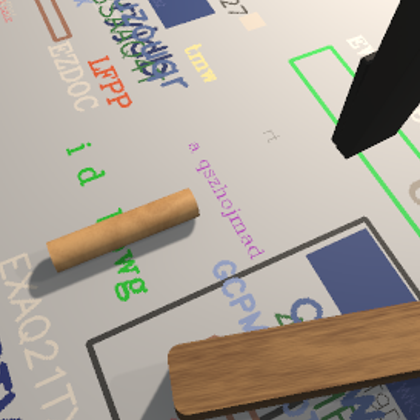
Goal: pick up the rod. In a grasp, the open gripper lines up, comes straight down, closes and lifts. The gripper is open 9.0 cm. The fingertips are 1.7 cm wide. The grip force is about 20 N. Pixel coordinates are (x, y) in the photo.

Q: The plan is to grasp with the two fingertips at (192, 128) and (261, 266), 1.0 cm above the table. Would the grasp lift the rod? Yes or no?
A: No
